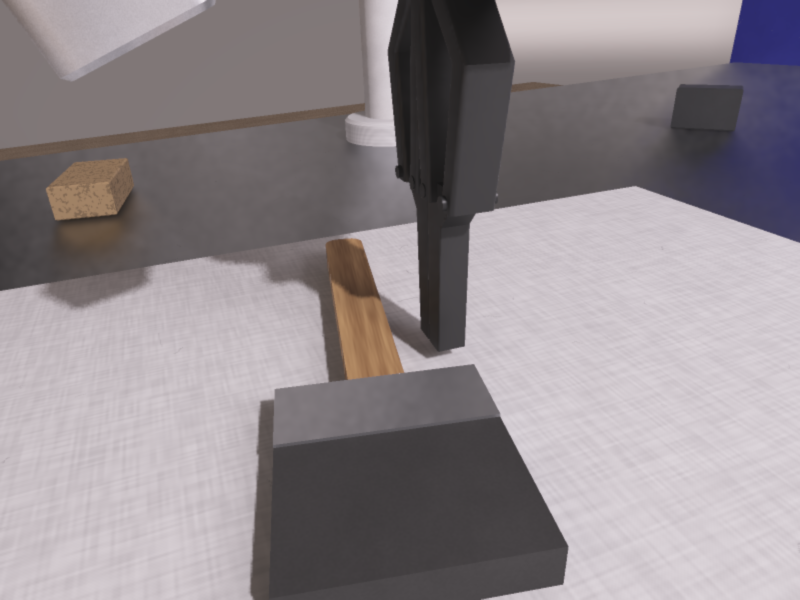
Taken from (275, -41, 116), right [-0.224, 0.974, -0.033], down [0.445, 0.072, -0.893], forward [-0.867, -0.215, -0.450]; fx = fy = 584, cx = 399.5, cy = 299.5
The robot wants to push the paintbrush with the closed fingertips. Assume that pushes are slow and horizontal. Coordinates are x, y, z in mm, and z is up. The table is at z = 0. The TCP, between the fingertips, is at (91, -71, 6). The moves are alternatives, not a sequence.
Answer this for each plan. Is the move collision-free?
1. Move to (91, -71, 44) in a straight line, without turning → Yes.
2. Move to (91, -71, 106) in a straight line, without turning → Yes.
